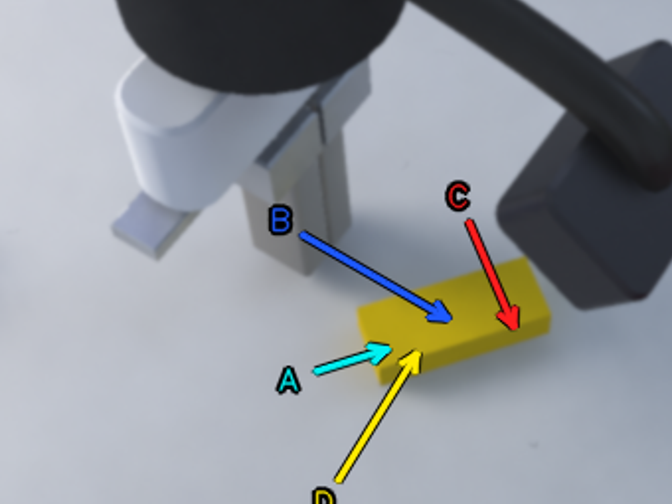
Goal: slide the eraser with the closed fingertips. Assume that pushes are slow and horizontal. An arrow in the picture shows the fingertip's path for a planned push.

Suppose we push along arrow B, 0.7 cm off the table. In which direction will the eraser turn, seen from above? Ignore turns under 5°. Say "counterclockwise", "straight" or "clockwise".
counterclockwise
